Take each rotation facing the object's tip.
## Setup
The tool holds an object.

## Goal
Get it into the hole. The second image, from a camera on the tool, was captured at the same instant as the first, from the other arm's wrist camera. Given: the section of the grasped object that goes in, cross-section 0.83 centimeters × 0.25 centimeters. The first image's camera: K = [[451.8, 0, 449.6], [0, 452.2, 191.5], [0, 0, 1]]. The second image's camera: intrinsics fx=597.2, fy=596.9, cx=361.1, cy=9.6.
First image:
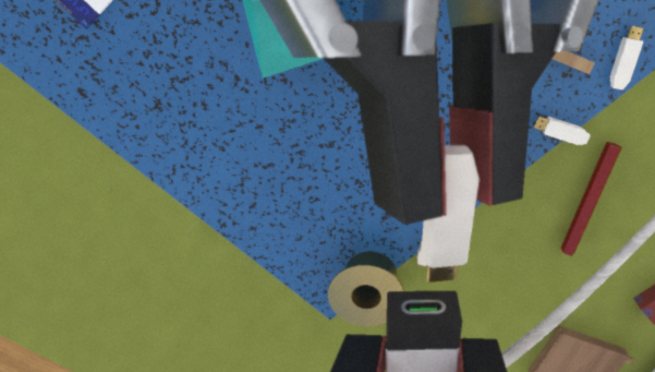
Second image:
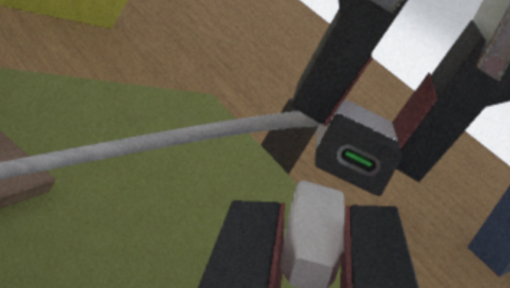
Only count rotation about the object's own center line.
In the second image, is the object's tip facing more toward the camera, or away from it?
away
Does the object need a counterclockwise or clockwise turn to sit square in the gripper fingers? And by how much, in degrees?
clockwise, 14 degrees
